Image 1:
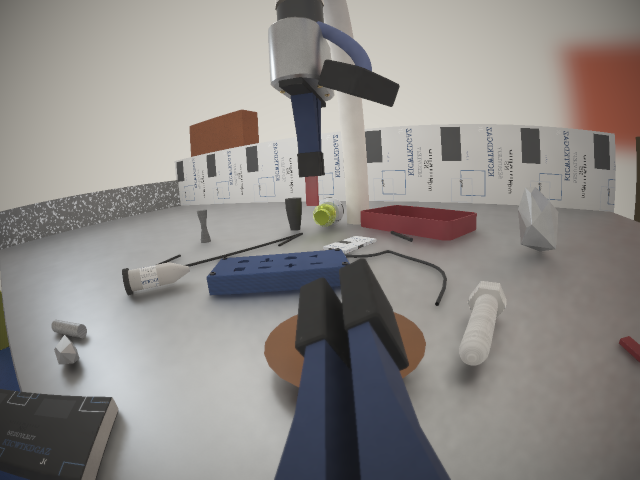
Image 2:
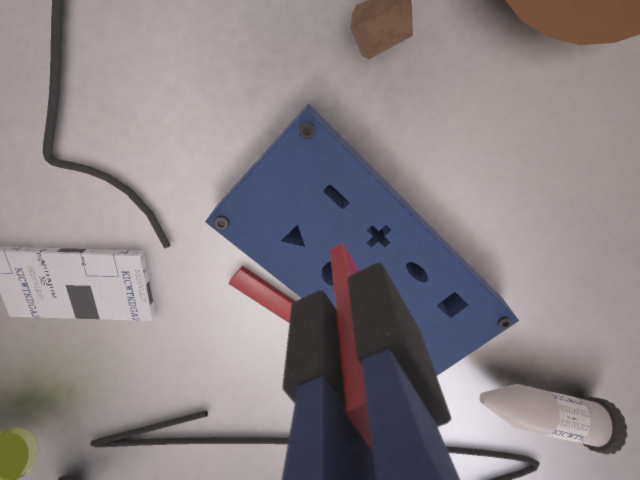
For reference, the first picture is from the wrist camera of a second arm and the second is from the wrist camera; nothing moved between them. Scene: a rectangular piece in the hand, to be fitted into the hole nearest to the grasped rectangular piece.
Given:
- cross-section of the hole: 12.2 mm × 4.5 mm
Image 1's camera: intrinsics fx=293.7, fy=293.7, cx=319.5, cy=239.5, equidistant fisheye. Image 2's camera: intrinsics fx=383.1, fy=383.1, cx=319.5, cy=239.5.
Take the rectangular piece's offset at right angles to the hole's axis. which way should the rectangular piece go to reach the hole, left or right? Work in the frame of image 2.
left
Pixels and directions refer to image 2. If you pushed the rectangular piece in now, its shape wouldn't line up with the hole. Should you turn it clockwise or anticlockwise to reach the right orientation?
Turn it anticlockwise.
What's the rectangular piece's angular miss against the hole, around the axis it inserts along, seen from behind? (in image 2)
17 degrees clockwise
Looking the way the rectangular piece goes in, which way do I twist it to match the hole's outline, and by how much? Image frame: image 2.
Counterclockwise, 17°
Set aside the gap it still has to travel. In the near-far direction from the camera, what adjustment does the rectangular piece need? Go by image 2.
Move it farther from the camera.
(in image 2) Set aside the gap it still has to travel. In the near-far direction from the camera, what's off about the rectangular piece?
It's too near the camera.
